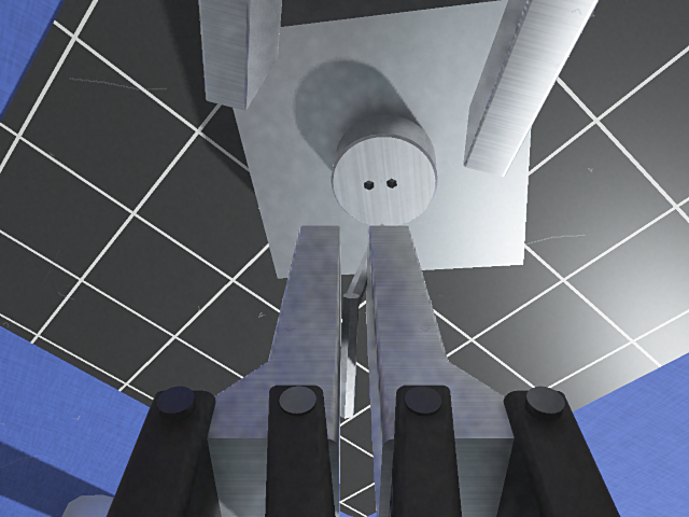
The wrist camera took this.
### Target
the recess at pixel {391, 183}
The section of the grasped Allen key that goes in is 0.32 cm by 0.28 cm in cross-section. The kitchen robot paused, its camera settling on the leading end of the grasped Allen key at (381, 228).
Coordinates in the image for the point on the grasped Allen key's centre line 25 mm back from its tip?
(372, 250)

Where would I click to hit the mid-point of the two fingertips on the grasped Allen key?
(353, 272)

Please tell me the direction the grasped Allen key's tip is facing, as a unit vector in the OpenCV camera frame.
[0.15, -0.26, 0.95]

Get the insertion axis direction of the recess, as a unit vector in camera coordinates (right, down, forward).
[0.08, -0.60, 0.79]

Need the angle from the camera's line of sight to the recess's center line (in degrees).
30

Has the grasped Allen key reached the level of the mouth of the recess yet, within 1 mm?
no

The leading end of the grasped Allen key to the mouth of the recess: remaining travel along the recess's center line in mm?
22 mm

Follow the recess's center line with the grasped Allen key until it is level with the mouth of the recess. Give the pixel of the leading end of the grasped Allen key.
(383, 189)

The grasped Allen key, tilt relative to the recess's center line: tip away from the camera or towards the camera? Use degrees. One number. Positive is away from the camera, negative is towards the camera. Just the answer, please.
22

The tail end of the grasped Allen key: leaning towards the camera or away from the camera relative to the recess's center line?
towards

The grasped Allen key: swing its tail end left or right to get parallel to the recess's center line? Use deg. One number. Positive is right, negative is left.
4

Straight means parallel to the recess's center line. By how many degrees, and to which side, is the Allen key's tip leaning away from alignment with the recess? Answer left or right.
4 degrees, right

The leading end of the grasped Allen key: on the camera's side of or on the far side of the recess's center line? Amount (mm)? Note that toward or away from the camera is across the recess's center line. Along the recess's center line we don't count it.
2 mm to the far side

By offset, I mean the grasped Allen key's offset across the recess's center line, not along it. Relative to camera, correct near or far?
Near

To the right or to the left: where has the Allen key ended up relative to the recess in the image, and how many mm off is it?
To the left, 2 mm

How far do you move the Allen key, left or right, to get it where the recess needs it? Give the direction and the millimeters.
2 mm right

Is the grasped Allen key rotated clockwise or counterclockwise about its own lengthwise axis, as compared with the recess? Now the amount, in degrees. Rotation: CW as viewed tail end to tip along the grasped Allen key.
Unclear from this view: probably between 12° clockwise and 16° counterclockwise. A closer look or another angle would help.
